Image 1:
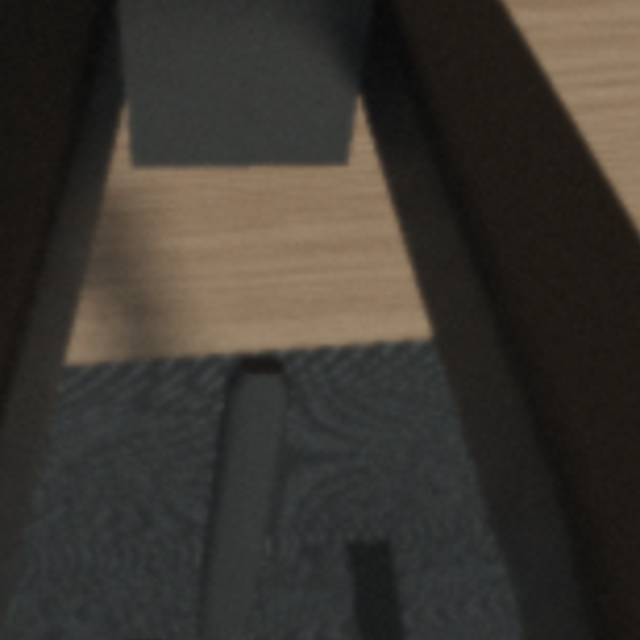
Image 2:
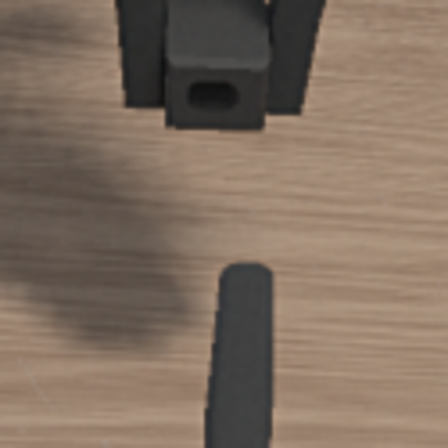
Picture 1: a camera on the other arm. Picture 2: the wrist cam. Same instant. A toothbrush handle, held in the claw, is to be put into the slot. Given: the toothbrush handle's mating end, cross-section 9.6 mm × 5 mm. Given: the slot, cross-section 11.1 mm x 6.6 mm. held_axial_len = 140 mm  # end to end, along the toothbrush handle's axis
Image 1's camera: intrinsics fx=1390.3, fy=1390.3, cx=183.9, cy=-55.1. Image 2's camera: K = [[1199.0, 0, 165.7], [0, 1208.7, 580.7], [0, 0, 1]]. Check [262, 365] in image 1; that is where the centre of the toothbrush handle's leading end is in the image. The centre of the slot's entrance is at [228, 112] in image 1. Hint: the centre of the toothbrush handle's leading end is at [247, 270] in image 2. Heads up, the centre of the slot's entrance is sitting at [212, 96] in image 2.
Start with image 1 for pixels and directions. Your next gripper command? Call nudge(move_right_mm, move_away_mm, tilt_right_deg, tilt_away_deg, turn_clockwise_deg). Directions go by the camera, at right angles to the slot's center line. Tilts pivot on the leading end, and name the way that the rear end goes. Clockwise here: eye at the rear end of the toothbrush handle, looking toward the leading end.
nudge(-5.4, -0.7, 3, 13, 2)

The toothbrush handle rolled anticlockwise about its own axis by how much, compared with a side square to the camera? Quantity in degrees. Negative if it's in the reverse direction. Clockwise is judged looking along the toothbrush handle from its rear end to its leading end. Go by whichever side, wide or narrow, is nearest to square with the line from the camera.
-8
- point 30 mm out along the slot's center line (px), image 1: [225, 252]
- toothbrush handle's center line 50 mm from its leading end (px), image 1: [232, 561]
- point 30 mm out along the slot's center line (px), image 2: [214, 170]
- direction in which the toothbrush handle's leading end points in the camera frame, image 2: [0.08, -0.58, 0.81]
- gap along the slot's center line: 62.5 mm
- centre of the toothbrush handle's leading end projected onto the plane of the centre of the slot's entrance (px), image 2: [237, 98]
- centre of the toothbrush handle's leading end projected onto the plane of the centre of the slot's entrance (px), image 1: [280, 109]
